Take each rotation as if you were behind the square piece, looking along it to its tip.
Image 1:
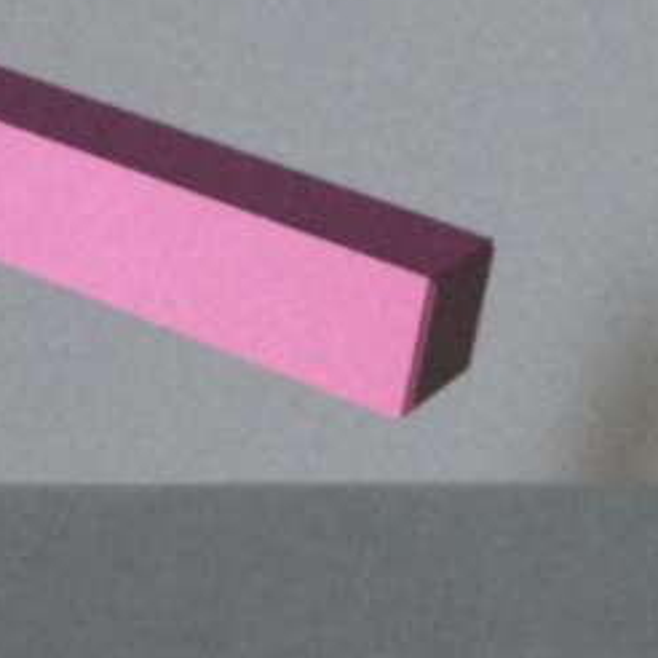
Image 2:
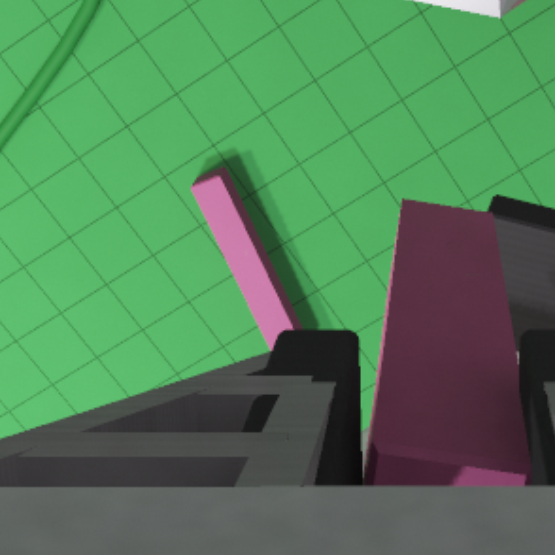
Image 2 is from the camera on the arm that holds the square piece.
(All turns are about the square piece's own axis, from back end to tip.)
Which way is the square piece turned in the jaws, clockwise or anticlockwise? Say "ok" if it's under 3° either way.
clockwise

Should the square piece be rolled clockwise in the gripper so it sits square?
no

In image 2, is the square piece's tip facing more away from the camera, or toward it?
away
